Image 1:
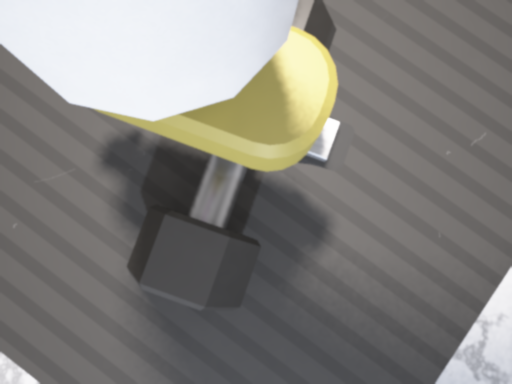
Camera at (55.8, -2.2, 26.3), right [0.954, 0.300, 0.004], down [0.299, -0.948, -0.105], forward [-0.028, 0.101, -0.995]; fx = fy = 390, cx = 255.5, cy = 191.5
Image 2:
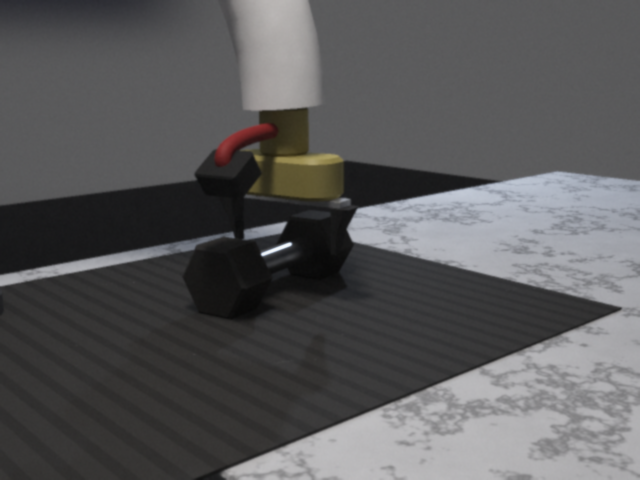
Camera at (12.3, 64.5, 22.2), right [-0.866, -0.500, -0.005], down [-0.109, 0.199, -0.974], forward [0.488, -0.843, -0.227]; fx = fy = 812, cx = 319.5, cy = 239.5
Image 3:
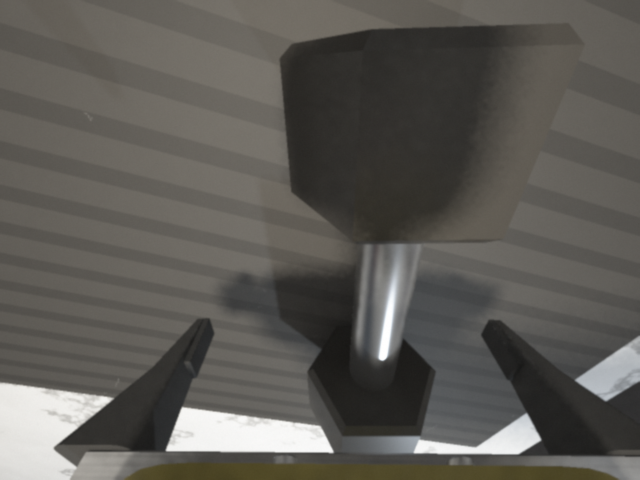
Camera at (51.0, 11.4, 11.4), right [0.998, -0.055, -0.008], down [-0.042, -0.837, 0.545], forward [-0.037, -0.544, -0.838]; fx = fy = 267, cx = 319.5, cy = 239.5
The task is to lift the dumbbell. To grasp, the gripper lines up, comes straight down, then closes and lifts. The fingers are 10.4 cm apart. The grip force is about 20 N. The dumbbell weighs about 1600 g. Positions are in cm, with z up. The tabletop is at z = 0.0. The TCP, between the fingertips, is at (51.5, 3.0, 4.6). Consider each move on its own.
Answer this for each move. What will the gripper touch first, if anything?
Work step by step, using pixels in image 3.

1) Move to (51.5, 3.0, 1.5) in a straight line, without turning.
Path of the gripper's tip: (347, 326) to (342, 273)
Height above the table: 4.6 cm to 1.5 cm
Nothing is in the way.
Answer: Nothing

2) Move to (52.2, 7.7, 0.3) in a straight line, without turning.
Path of the gripper's tip: (347, 326) to (354, 168)
Height above the table: 4.6 cm to 0.3 cm
After 4.6 cm, the body of the gripper hits the dumbbell at (352, 239).
Answer: The dumbbell

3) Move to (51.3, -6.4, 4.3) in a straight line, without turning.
Path of the gripper's tip: (347, 326) to (343, 426)
Height above the table: 4.6 cm to 4.3 cm
Nothing is in the way.
Answer: Nothing

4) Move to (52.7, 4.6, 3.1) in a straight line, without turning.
Path of the gripper's tip: (347, 326) to (373, 266)
Height above the table: 4.6 cm to 3.1 cm
Nothing is in the way.
Answer: Nothing
